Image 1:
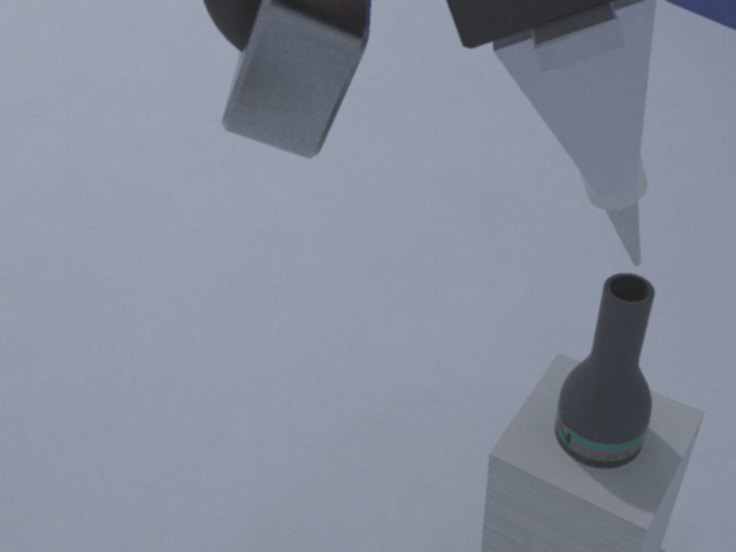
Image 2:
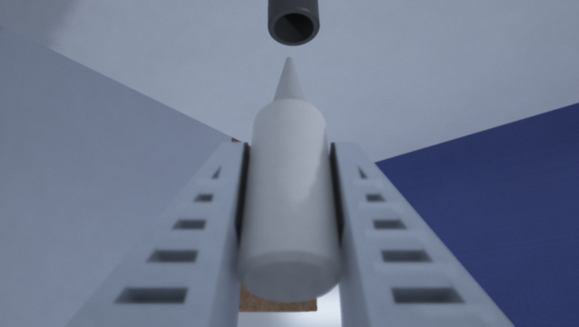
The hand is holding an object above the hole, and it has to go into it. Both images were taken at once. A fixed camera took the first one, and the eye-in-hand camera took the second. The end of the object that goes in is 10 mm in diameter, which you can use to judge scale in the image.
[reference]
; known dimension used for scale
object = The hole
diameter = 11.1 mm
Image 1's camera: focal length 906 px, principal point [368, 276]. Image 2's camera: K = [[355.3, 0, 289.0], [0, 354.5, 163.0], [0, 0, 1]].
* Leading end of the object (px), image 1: [637, 263]
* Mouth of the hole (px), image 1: [629, 288]
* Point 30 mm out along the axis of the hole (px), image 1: [646, 205]
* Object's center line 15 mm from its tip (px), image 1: [626, 224]
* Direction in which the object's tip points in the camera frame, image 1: [0.37, 0.68, 0.63]
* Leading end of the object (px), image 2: [289, 60]
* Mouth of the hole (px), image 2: [293, 28]
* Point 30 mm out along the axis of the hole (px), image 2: [297, 122]
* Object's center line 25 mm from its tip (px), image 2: [289, 120]
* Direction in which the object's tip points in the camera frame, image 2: [0.00, -0.72, 0.69]
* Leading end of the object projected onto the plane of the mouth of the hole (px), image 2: [288, 29]
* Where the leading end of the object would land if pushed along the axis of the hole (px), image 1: [631, 292]
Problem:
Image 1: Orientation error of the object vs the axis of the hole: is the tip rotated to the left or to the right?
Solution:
Right
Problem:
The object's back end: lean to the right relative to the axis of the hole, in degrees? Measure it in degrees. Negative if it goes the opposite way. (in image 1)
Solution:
-18
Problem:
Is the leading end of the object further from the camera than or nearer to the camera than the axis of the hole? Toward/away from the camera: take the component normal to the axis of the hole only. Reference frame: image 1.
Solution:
Nearer
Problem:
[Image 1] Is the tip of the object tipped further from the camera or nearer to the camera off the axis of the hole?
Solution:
Further
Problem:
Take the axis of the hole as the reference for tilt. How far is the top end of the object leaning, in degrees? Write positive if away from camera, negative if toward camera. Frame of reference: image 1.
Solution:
-8°
